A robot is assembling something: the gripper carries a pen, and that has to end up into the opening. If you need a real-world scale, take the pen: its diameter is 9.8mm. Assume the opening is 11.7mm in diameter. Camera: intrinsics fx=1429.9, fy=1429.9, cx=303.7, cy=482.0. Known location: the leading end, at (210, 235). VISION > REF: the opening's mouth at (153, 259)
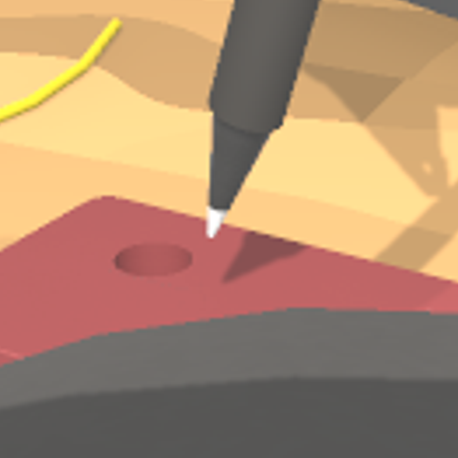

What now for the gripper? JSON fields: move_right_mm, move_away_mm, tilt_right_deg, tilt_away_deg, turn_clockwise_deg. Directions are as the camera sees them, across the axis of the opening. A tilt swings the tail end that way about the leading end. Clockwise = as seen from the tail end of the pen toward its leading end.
{"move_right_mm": -8.1, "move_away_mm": 18.0, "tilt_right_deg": -15, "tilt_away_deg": 9, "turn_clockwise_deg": 0}
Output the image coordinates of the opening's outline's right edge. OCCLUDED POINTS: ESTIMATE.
(193, 258)
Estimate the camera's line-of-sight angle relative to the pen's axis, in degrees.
58°
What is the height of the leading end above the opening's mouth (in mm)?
11.8 mm
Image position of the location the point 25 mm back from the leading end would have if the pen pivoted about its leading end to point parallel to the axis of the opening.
(205, 48)
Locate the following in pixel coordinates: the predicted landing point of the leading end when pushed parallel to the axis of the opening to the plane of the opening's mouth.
(212, 314)
